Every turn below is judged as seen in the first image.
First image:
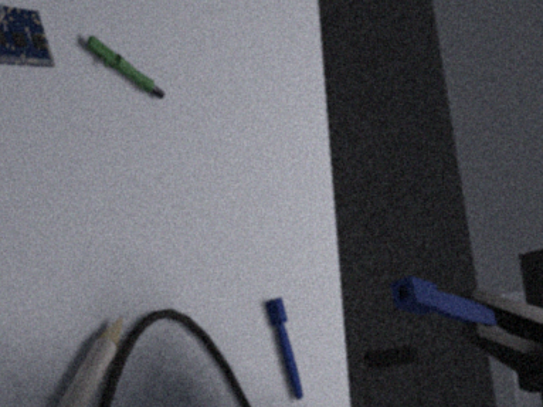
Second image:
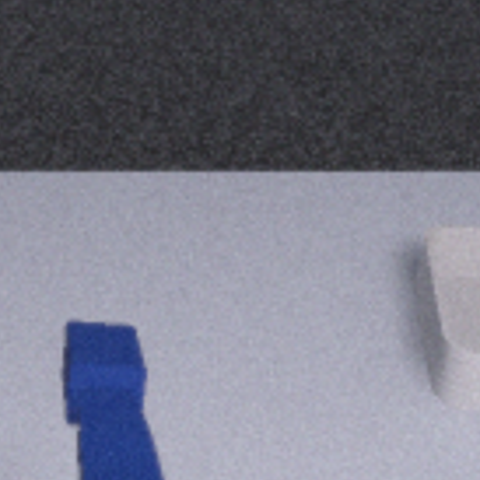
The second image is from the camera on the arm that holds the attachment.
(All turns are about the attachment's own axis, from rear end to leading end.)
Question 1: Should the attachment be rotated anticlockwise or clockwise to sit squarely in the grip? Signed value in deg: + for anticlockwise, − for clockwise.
-6
